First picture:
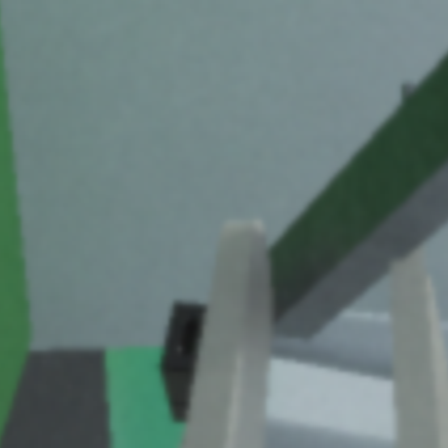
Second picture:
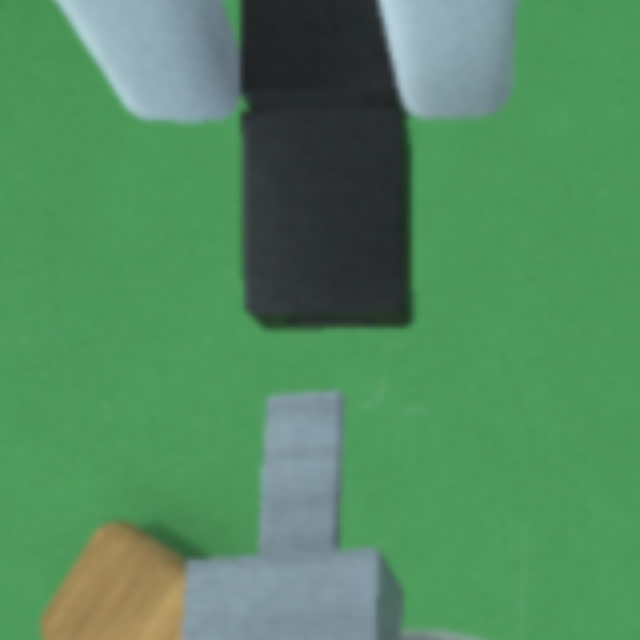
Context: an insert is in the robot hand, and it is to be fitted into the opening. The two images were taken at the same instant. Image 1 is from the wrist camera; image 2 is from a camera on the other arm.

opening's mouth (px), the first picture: (188, 335)
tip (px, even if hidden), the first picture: (256, 324)
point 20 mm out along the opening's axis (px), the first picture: (177, 274)
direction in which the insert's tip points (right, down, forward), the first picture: [-0.44, 0.50, 0.75]
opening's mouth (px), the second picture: (330, 321)
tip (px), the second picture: (306, 396)
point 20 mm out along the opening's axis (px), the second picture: (334, 631)
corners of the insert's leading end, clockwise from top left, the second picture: (265, 395), (342, 390), (346, 397), (270, 403)
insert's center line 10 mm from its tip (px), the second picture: (298, 548)
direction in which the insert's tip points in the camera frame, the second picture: [-0.02, -0.94, 0.35]
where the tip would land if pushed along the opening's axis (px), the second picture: (304, 291)
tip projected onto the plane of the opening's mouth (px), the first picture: (257, 342)
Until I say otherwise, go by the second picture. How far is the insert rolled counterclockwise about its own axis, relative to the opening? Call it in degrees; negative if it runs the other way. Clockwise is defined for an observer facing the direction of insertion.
8
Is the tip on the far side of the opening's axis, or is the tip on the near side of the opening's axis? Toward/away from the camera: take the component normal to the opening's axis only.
near side
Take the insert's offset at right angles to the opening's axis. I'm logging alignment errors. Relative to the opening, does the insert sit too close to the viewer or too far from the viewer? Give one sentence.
It sits too close to the viewer.
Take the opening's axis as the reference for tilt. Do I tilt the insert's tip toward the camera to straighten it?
Yes.
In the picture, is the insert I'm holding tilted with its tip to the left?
No
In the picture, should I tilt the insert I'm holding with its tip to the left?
Yes
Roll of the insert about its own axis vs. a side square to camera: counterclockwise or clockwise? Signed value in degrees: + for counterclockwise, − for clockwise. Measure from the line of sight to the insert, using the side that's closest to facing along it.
17
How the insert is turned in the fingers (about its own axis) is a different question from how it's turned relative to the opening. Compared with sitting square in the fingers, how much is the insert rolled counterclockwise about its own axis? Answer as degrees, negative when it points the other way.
-1
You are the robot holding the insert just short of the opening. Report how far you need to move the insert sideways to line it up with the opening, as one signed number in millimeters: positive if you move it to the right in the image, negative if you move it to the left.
+1.5 mm
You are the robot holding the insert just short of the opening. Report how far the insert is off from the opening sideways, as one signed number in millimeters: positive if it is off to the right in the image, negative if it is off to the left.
-1.5 mm
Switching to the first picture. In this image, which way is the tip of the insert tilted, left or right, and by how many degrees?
Left, 20 degrees
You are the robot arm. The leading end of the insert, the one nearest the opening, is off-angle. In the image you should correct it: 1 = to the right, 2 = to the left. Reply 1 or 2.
1
